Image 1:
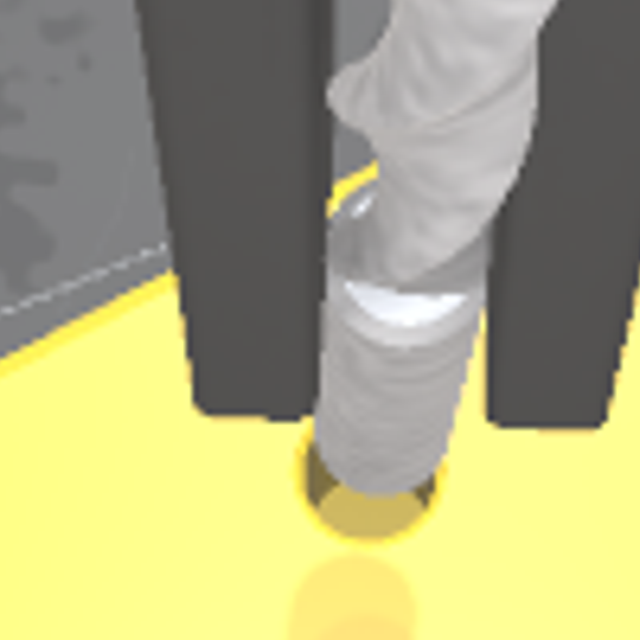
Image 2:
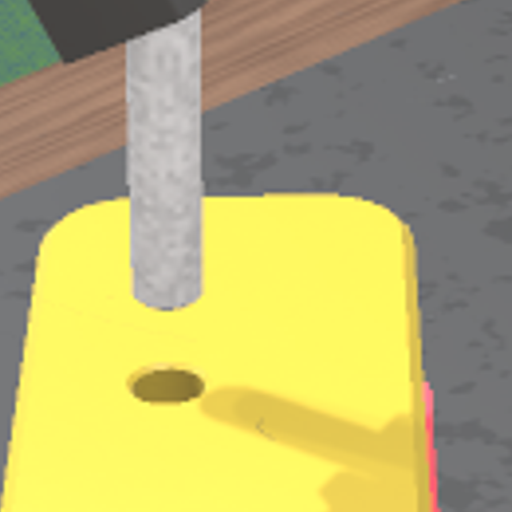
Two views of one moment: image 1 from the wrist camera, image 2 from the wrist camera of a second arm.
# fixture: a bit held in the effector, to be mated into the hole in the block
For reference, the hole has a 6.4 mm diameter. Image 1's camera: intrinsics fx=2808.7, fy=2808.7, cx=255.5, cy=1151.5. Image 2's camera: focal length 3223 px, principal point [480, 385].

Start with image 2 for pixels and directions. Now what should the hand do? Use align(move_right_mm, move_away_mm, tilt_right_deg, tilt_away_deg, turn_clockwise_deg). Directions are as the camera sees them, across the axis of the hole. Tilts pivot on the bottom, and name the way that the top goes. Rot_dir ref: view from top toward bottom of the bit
align(-0.3, -0.5, -2, -1, 0)
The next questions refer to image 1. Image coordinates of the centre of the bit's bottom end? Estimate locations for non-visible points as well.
[382, 429]
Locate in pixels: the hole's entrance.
[369, 471]
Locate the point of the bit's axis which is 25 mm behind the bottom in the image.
[405, 273]
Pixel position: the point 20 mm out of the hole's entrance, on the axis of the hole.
[369, 360]
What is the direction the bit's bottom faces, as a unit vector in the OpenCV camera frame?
[0.01, -0.03, 1.00]
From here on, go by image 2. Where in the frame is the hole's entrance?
[168, 382]
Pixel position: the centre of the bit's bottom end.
[167, 297]
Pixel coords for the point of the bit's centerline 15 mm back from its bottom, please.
[164, 138]
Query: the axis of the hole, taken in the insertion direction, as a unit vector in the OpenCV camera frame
[-0.01, 0.86, 0.51]
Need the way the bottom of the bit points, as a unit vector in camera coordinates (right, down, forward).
[-0.03, 0.87, 0.49]
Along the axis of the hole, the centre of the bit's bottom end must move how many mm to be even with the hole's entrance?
8.2 mm
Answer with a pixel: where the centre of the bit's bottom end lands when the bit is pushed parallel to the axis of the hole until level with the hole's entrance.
[171, 379]
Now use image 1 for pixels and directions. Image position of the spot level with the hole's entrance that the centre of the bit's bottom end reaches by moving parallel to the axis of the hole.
[381, 471]
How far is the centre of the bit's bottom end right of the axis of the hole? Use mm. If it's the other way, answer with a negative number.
+0.6
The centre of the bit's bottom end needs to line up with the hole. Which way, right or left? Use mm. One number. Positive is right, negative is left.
-0.6
